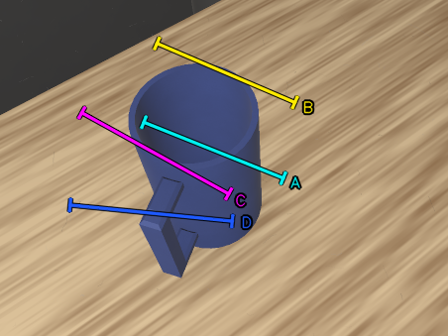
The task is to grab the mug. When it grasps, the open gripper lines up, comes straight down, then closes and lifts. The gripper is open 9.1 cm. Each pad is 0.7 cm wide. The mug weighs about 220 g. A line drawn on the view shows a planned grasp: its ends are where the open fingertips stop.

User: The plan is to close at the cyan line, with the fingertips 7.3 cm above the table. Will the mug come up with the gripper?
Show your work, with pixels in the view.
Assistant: Open fingertips: (143, 122) and (283, 178)
Way in: clear.
The fingers overlap it by 3.1 cm from their tips.
Width at the pads: 6.9 cm
Once gripped, the pads press on it head-on.
Weight: about 220 g
Center of mass: (201, 176), 0.6 cm horizontally from the middle of where it's gripped
The pads can hold that.
Answer: Yes.
